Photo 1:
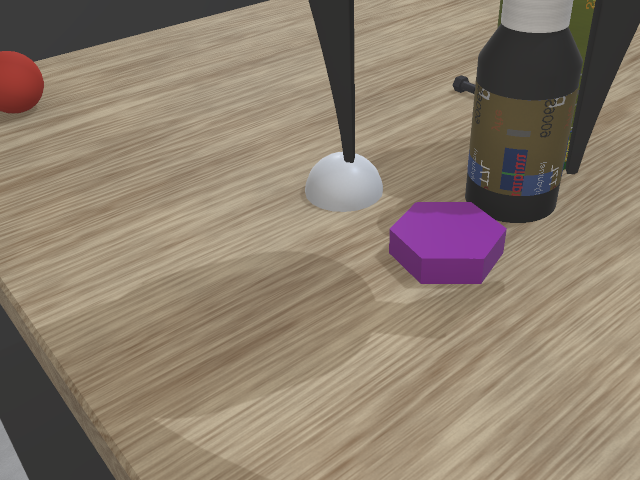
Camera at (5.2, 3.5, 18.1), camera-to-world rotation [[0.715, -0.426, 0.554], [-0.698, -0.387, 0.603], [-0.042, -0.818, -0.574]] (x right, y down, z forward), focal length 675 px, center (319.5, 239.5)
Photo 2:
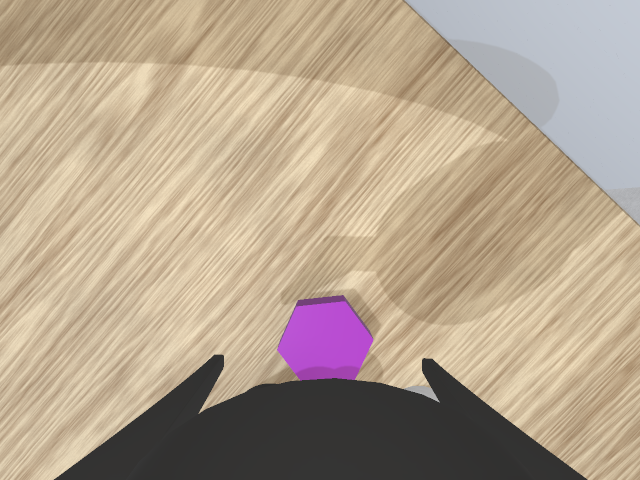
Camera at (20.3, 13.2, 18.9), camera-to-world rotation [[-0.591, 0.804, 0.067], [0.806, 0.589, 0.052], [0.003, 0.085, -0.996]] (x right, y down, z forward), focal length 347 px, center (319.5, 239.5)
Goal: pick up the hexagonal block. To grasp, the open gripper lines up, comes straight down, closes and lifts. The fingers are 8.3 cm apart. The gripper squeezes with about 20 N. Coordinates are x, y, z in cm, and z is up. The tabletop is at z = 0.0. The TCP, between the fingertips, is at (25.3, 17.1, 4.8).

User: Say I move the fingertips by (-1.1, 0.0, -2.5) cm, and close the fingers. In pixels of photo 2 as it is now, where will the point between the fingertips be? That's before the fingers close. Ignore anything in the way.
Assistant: (335, 322)

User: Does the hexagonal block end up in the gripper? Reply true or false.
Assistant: false

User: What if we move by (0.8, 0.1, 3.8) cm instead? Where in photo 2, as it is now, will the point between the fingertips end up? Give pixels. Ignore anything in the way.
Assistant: (311, 439)

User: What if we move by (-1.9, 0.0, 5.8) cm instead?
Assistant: (371, 405)
